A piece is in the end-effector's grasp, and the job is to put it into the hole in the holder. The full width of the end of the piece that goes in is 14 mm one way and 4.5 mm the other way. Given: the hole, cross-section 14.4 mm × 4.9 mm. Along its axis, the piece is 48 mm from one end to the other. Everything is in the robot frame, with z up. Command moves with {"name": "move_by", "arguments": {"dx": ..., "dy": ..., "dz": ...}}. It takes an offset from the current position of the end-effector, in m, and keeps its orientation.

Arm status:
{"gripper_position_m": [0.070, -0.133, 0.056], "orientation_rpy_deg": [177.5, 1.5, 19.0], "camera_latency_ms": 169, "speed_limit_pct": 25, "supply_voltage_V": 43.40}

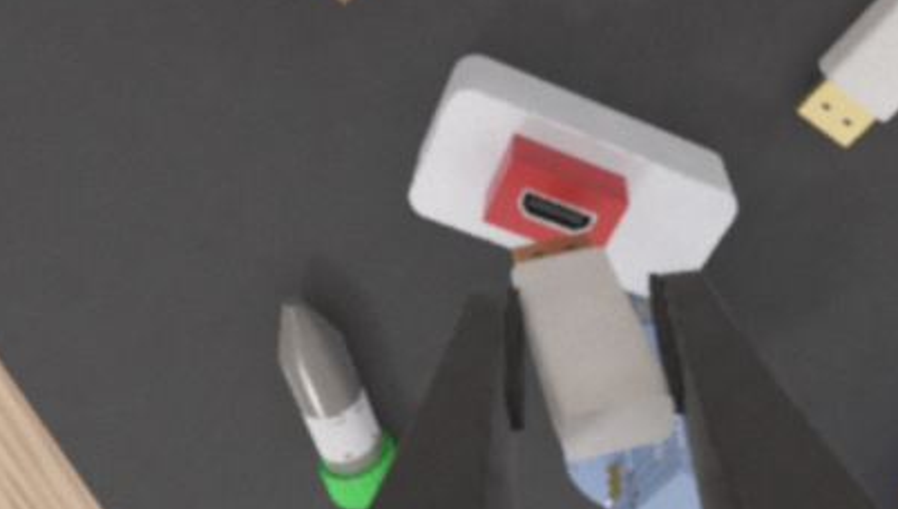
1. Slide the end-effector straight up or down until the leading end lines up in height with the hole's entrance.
{"name": "move_by", "arguments": {"dx": 0.000, "dy": 0.000, "dz": -0.009}}
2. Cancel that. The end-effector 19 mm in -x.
{"name": "move_by", "arguments": {"dx": -0.019, "dy": 0.000, "dz": 0.000}}
